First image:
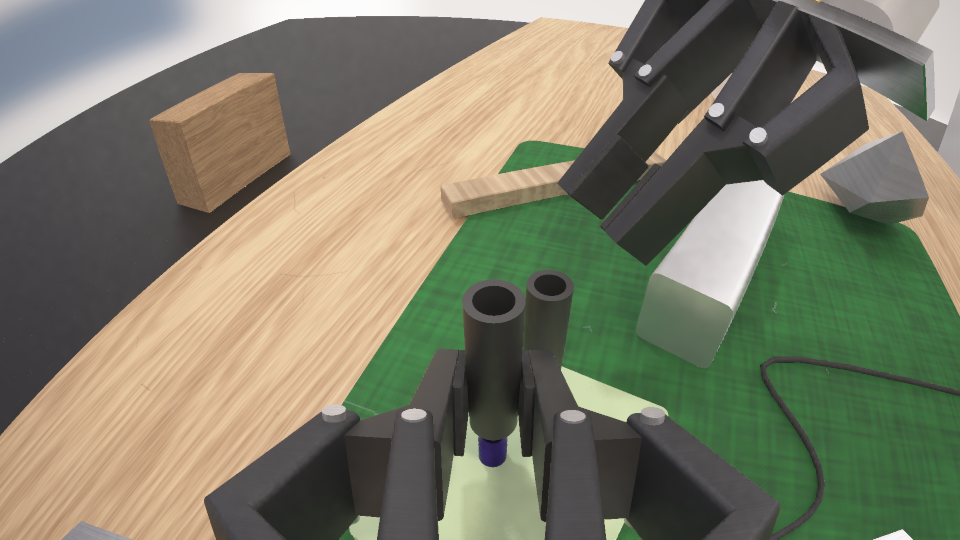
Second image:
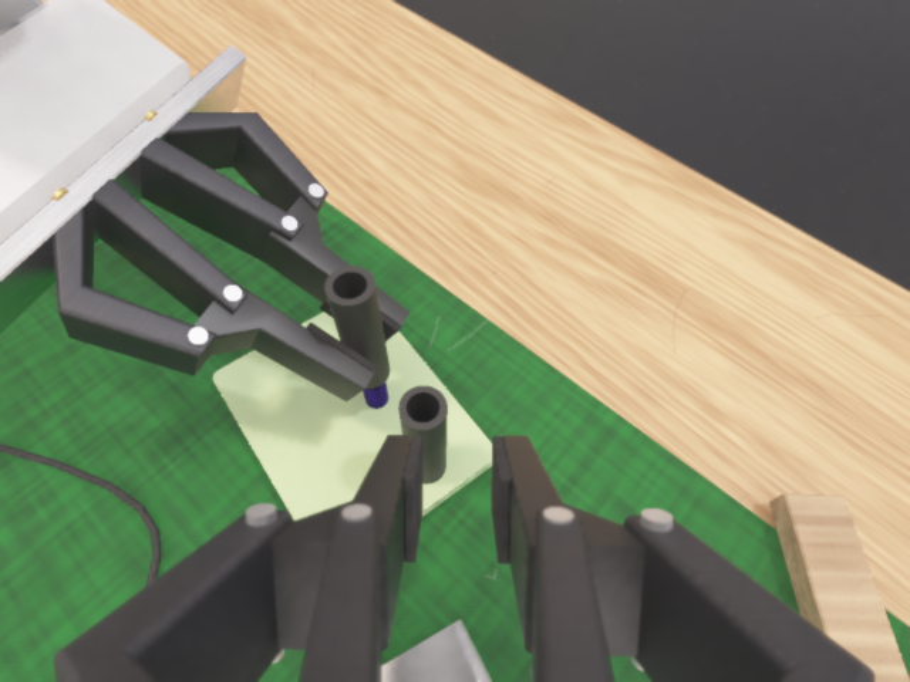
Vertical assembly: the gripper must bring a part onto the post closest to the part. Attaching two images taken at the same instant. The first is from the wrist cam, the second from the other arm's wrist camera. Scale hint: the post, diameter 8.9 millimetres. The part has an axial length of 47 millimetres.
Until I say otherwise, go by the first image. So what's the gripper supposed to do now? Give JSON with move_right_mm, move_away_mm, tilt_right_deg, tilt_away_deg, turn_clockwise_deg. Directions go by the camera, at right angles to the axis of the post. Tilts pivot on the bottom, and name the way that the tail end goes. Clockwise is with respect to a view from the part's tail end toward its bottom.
{"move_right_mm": -0.1, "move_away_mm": 0.1, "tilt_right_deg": 0, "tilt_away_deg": 1, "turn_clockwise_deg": 0}

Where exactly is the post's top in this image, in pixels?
(492, 433)

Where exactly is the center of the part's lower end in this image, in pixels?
(493, 420)

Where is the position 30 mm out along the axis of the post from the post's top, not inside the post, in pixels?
(493, 370)

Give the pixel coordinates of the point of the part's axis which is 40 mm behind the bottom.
(493, 323)

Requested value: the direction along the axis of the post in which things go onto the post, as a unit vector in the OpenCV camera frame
[0.01, 0.77, 0.64]

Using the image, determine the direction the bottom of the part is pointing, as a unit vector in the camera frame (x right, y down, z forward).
[0.02, 0.76, 0.64]

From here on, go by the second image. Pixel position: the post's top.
(373, 381)

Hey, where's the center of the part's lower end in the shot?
(370, 371)

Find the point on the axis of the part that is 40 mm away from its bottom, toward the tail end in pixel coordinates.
(353, 301)

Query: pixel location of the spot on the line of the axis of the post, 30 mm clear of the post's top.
(362, 335)

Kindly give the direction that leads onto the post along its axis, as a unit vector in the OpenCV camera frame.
[0.00, 0.52, 0.85]

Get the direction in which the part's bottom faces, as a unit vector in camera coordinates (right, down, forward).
[0.00, 0.53, 0.85]

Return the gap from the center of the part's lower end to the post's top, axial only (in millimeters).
7 mm

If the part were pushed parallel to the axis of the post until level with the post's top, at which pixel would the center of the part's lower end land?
(372, 381)

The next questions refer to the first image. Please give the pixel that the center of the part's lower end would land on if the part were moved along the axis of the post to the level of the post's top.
(493, 433)
